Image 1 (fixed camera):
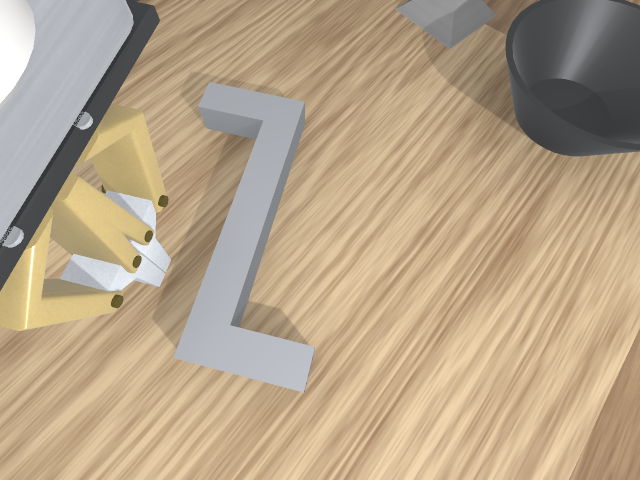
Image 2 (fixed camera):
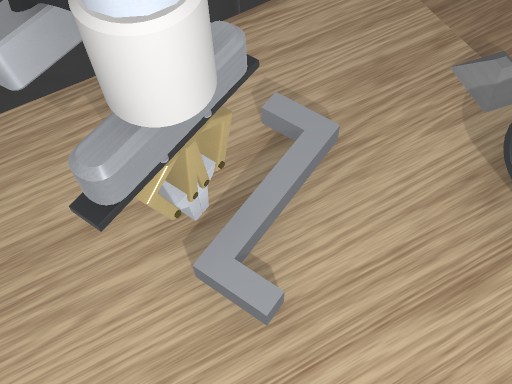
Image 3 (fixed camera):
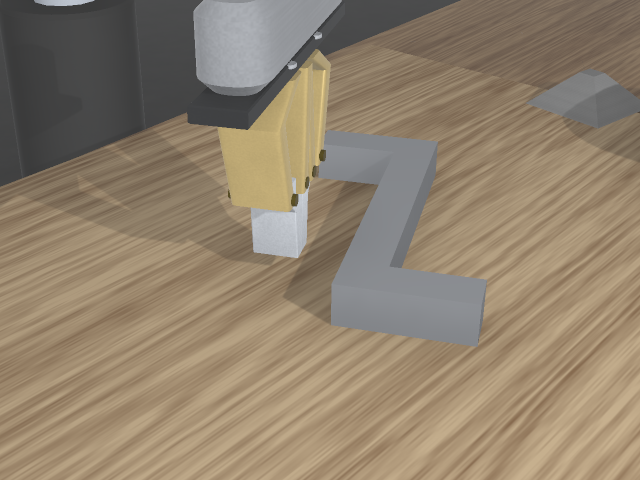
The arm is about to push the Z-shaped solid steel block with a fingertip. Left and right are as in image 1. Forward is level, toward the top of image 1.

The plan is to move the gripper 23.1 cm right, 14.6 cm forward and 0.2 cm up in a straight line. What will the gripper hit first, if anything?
The Z-shaped solid steel block
